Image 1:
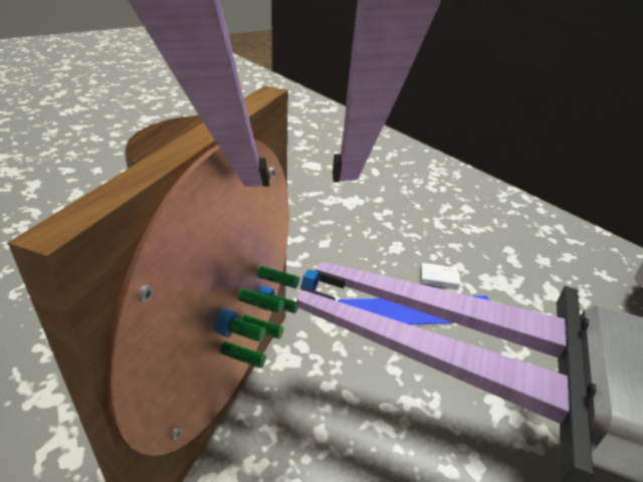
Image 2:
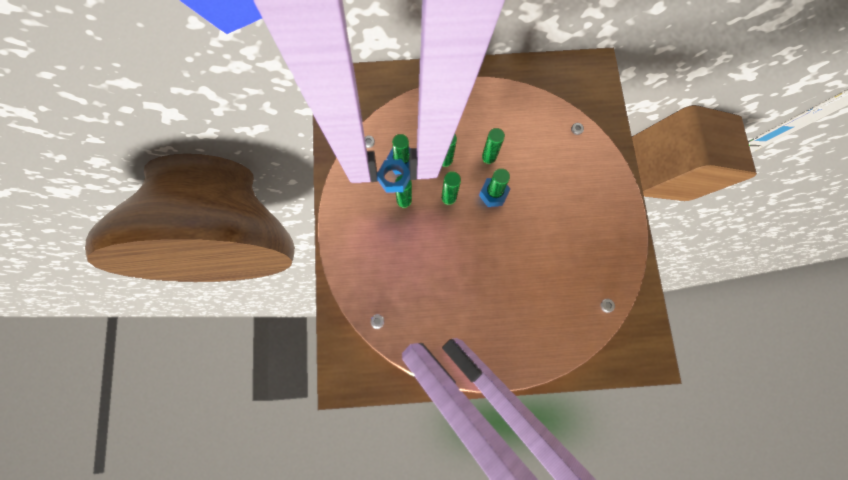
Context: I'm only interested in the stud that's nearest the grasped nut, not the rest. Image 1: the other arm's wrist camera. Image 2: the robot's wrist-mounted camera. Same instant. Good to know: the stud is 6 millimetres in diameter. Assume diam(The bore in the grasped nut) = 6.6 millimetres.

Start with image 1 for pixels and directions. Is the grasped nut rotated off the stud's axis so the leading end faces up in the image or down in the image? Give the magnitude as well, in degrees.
Up, 2 deg
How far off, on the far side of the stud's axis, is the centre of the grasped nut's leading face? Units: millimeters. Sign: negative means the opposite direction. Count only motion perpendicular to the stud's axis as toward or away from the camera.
2.5
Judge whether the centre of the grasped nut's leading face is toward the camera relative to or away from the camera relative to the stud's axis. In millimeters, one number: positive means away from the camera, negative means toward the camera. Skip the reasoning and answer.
2.5
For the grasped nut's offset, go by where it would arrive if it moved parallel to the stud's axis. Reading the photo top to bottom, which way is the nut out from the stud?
Toward the top
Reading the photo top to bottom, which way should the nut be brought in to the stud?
Toward the bottom
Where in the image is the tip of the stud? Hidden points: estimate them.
x=297, y=282
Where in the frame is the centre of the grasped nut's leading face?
x=304, y=280
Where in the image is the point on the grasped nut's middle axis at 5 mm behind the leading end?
x=315, y=283
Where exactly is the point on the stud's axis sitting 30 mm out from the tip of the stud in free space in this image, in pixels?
x=362, y=302
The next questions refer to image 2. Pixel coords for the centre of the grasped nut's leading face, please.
x=393, y=179
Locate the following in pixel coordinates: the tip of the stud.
x=403, y=182
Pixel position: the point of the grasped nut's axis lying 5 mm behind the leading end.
x=393, y=173
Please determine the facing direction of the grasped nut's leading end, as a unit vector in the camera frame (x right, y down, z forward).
[-0.01, 0.30, 0.95]
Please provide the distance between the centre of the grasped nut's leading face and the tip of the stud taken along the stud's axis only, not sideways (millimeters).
2.2 mm
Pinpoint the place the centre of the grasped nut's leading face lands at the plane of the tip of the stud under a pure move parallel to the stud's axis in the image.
x=394, y=181
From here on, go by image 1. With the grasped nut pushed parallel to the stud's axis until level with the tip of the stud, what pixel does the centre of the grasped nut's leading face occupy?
x=300, y=279
